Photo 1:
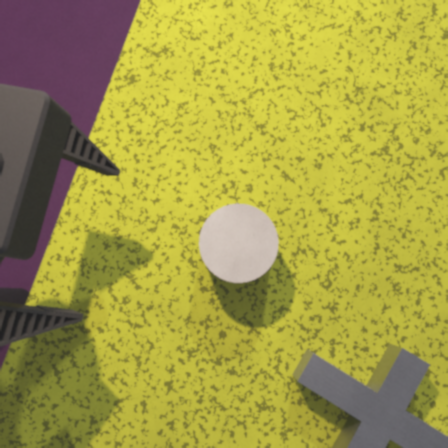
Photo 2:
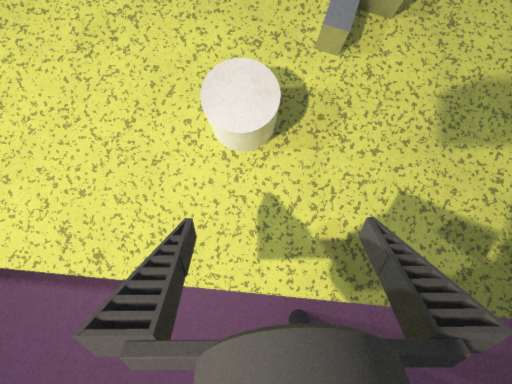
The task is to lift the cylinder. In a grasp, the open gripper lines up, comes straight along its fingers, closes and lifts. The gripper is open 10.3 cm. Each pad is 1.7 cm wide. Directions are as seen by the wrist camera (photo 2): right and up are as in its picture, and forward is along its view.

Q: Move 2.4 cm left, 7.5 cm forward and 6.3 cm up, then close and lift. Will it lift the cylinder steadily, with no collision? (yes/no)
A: no

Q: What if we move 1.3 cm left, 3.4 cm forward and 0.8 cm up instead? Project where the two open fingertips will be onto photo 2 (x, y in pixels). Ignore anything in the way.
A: [189, 210] and [324, 210]

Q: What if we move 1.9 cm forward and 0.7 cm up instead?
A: [202, 213] and [349, 212]
